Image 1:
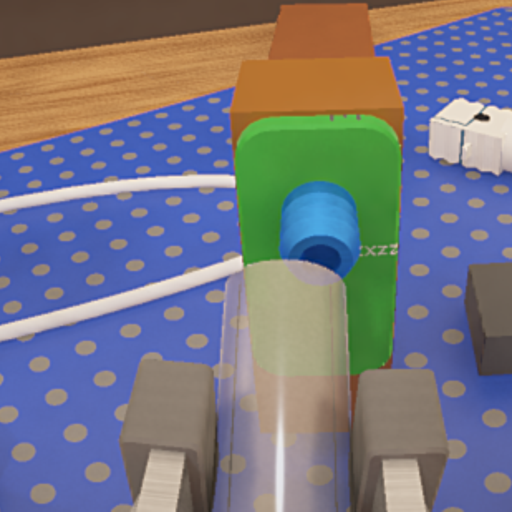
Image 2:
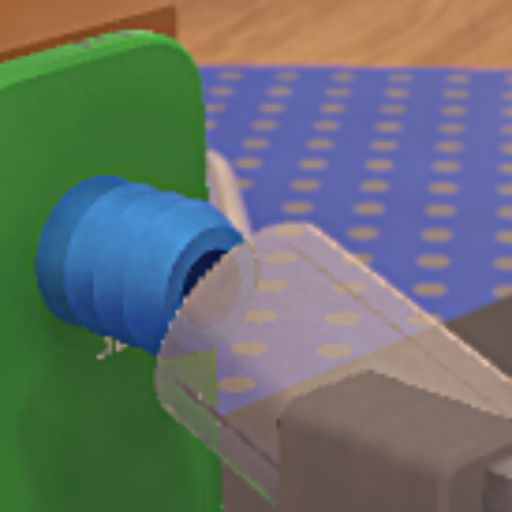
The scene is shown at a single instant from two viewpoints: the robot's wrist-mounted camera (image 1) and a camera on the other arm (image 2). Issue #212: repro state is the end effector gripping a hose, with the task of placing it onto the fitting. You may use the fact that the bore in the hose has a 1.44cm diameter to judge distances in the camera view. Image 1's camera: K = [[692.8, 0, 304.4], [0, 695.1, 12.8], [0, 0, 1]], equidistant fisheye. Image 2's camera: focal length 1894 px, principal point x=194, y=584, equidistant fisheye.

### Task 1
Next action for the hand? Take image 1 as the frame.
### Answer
Swing the hose's rear end 21° toward the camera, pivoting on its leading end. Shift the hose 6 mm right and 1 mm away from the camera. Then guide it straight on.

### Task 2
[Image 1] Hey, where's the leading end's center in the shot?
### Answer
x=285, y=289

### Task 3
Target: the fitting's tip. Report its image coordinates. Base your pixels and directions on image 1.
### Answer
x=320, y=260

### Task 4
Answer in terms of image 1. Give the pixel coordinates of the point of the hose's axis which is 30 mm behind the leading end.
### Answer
x=283, y=474

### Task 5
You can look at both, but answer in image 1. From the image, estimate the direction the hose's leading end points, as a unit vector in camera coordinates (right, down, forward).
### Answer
[0.00, -0.62, 0.79]

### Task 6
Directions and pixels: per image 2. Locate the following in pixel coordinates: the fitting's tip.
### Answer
x=211, y=289

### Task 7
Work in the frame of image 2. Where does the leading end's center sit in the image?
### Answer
x=241, y=319

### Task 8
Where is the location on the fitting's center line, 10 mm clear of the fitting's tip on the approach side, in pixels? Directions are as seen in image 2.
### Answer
x=298, y=317

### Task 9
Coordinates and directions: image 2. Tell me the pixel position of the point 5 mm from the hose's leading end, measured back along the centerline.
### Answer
x=284, y=355

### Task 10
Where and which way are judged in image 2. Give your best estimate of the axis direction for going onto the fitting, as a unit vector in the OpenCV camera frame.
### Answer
[-0.70, -0.33, 0.63]

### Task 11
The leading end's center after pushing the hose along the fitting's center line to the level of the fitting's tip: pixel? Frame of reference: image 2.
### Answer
x=162, y=293

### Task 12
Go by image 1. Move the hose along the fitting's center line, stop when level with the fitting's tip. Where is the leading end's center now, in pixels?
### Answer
x=286, y=255
